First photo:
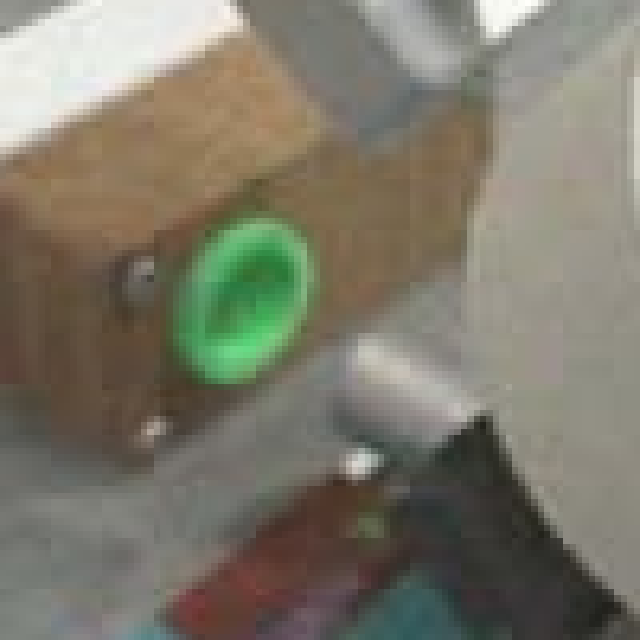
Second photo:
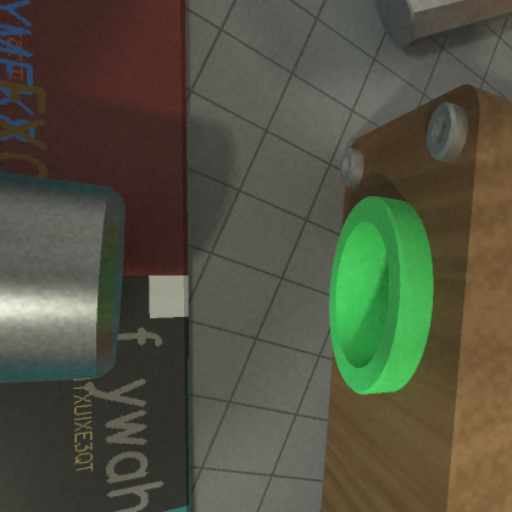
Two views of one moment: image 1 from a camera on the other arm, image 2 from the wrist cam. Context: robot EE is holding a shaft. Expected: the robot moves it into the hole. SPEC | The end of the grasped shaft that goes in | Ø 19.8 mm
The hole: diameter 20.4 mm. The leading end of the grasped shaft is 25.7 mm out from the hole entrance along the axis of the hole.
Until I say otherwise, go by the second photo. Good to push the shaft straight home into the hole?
Yes. It's lined up and straight, so guide it straight in.
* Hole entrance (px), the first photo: (253, 308)
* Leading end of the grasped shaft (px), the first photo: (369, 377)
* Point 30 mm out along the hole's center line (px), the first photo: (390, 389)
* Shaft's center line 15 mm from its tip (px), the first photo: (442, 421)
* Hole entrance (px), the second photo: (359, 294)
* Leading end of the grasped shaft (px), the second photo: (119, 282)
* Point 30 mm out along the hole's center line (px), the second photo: (62, 280)
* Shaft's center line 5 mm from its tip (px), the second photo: (53, 279)
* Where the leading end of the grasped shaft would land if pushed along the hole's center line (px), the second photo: (359, 294)
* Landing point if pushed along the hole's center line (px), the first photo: (252, 308)
